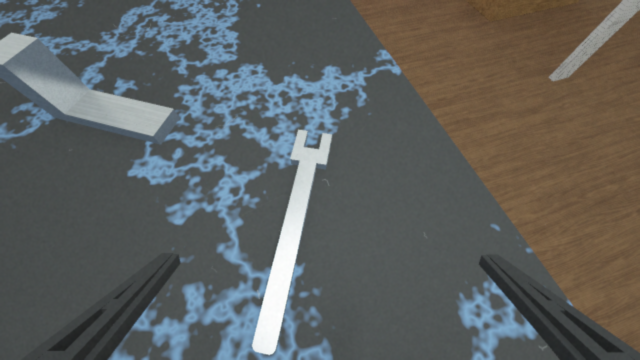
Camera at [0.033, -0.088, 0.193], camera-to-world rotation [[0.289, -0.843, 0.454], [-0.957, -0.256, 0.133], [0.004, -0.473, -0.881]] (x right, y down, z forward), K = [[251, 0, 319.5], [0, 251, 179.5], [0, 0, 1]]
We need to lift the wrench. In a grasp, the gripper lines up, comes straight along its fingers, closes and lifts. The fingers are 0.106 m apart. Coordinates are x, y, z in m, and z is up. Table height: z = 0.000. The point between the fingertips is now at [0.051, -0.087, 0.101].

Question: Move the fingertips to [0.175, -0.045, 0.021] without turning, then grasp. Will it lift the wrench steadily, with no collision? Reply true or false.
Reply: false
